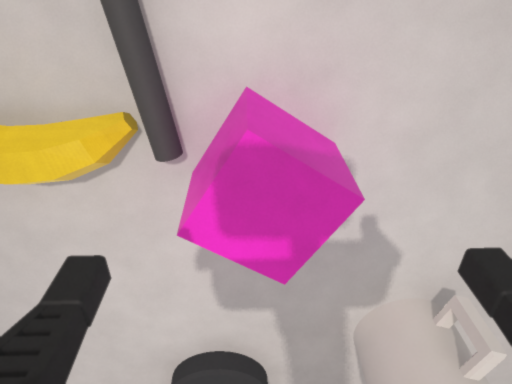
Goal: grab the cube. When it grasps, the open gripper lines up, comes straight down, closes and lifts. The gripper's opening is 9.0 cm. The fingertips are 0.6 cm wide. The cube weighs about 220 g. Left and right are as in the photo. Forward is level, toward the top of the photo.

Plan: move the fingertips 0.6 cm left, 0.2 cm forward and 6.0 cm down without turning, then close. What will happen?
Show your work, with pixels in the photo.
Open fingertips: (142, 155) and (370, 153)
Their height above the table: 6.9 cm
Way in: clear.
Between the pads: nothing. They close 0.6 cm short of it.
Answer: The fingers miss it, and close on air.

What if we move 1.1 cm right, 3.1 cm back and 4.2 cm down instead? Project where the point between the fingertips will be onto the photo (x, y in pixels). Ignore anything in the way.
(300, 247)

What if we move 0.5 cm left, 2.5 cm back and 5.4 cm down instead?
(258, 219)

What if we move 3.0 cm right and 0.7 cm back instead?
(397, 280)

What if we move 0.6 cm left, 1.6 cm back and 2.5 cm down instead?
(259, 247)
